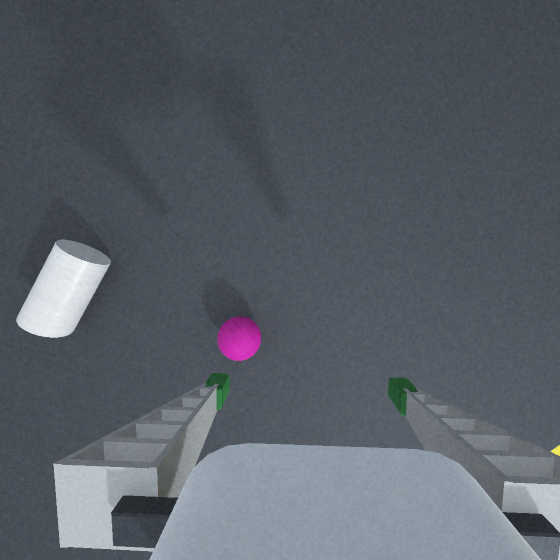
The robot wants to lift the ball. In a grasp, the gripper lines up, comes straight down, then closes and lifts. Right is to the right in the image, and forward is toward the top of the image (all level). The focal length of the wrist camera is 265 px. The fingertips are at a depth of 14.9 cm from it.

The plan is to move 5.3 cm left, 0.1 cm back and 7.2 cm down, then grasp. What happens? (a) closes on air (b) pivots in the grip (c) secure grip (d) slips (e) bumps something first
c
